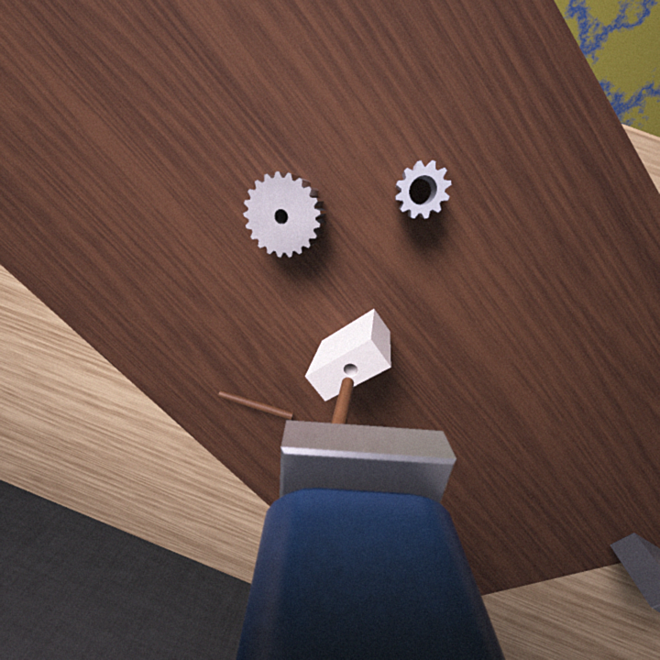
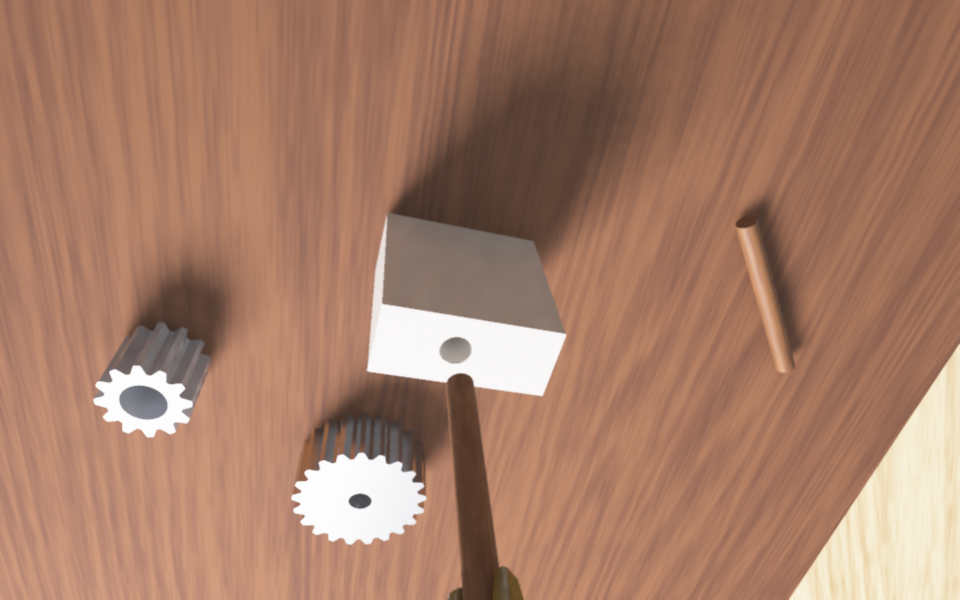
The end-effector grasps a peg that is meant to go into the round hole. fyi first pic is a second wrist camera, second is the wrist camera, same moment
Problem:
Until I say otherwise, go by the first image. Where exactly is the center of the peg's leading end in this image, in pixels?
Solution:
x=347, y=382
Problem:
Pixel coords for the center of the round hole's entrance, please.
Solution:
x=350, y=370
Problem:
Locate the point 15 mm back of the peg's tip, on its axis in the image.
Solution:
x=344, y=399
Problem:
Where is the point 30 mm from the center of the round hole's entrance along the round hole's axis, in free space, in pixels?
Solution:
x=343, y=402
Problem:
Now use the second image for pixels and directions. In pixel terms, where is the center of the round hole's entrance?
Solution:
x=456, y=350
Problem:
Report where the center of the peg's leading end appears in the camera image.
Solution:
x=460, y=383
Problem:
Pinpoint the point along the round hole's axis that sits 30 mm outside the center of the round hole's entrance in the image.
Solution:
x=465, y=437
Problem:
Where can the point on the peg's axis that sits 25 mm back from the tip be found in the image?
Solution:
x=468, y=465
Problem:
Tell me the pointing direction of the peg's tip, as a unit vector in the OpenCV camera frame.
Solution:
[-0.10, -0.53, 0.84]
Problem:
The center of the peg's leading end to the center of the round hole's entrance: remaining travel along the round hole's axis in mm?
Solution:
13 mm
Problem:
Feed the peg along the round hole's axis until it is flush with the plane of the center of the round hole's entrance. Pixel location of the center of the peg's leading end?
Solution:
x=456, y=350
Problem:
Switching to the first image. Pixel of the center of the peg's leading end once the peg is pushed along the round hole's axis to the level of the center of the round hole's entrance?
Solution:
x=350, y=370
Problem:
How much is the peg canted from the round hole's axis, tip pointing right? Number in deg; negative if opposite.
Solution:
0
